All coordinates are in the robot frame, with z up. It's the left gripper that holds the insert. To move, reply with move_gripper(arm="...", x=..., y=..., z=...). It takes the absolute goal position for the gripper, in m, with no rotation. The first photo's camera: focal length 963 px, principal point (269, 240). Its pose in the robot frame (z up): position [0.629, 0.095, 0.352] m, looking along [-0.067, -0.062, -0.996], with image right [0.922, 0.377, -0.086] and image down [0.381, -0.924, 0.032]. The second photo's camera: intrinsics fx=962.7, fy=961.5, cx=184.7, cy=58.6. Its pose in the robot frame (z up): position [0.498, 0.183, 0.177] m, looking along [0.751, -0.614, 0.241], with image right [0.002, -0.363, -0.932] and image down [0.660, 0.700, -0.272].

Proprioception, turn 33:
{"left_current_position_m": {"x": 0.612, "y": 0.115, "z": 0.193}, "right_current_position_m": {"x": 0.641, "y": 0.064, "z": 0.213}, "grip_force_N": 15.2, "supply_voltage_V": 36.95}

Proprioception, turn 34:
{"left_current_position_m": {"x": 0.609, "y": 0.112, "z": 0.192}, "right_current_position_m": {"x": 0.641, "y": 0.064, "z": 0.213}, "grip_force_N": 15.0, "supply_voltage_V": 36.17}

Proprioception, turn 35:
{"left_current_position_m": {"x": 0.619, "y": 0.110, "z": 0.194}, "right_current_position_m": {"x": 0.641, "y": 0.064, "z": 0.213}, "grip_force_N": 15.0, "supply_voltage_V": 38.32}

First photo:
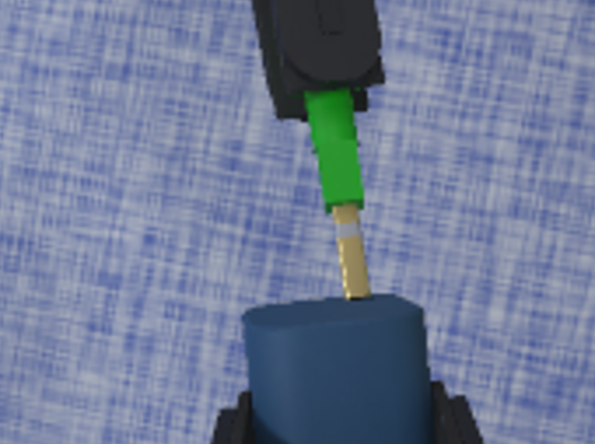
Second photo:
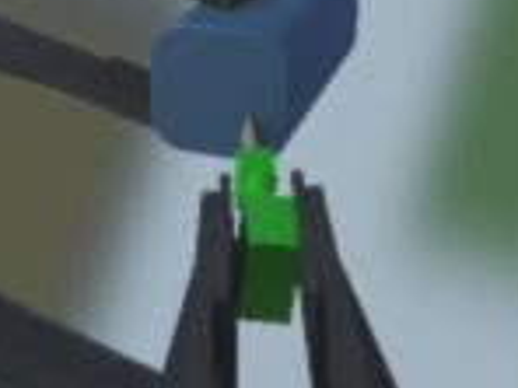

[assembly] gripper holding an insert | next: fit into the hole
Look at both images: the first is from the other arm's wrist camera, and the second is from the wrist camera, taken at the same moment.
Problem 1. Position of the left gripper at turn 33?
{"x": 0.612, "y": 0.115, "z": 0.193}
